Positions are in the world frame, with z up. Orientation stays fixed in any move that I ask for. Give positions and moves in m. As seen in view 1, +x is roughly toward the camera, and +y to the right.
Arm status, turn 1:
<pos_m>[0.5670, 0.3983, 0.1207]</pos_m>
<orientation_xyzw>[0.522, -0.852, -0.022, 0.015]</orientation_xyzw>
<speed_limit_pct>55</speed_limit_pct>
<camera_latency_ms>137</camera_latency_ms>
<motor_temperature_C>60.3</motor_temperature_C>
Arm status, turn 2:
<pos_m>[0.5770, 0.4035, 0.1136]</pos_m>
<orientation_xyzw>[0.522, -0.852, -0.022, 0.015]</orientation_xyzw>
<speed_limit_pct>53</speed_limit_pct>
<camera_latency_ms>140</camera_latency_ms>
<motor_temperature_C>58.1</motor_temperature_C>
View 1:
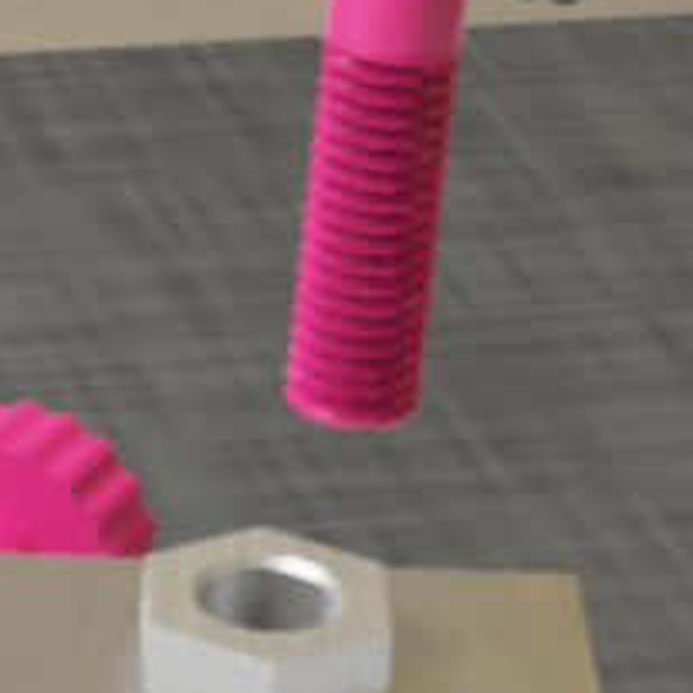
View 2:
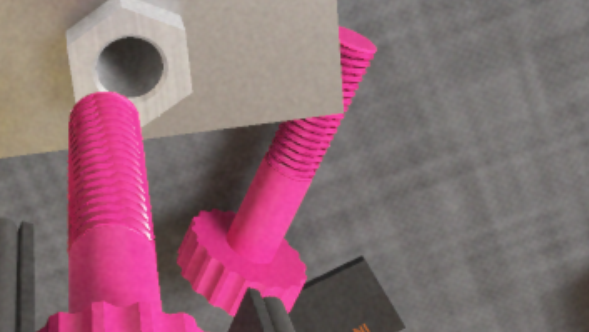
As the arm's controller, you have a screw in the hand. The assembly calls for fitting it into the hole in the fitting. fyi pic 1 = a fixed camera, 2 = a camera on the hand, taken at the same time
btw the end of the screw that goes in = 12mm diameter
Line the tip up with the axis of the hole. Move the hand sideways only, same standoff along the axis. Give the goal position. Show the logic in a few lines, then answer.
Now at [0.5770, 0.4035, 0.1136]
Move by [-0.0011, -0.0058, 0.0000]
x: 0.5770 - 0.0011 = 0.5759
y: 0.4035 - 0.0058 = 0.3977
z: 0.1136 + 0.0000 = 0.1136
Final answer: [0.5759, 0.3977, 0.1136]
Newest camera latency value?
140 ms
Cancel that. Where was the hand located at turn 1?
[0.5670, 0.3983, 0.1207]
